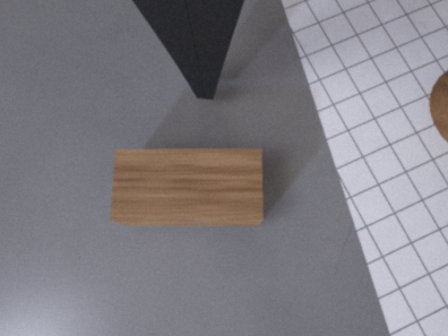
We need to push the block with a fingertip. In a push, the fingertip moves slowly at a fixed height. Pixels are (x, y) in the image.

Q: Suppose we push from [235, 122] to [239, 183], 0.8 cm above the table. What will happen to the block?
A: It slides, and turns clockwise by about 25° (seen from above).
